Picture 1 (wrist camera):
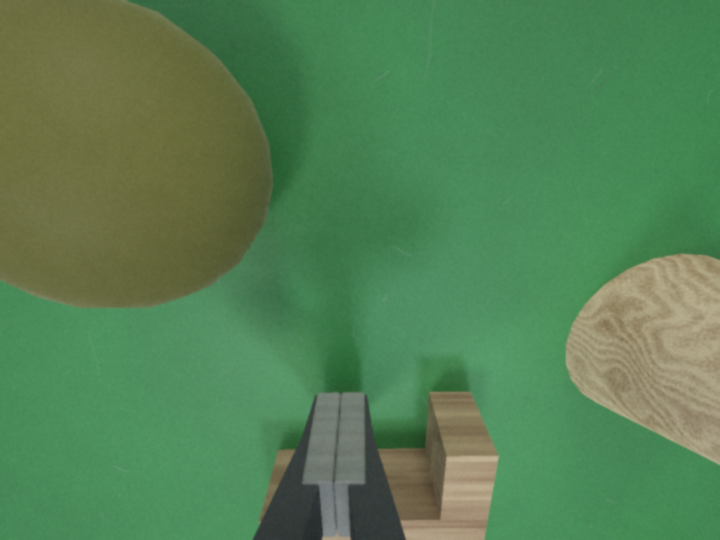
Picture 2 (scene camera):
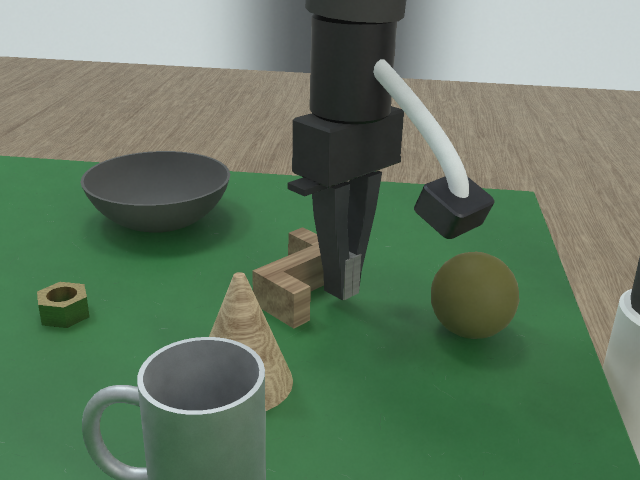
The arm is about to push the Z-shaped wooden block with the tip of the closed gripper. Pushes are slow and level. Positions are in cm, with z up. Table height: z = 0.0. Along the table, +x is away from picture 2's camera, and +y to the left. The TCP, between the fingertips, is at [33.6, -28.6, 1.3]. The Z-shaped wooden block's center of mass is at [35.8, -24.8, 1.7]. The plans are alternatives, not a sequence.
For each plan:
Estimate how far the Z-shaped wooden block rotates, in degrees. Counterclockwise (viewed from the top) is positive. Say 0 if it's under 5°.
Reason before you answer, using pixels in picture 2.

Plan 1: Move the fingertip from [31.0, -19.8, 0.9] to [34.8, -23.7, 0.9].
Center of mass: [298, 274]
Path: [239, 308] to [286, 286]
The line of the push goes through the center of mass.
That leaves almost no lever to turn it.
Answer: 0

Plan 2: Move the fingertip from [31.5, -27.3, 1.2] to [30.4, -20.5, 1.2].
Center of mass: [298, 274]
Path: [326, 304] to [246, 309]
Looking along the push, its line passes 4.7 cm left of the center of mass.
Pushing on the left turns it clockwise.
Answer: -46
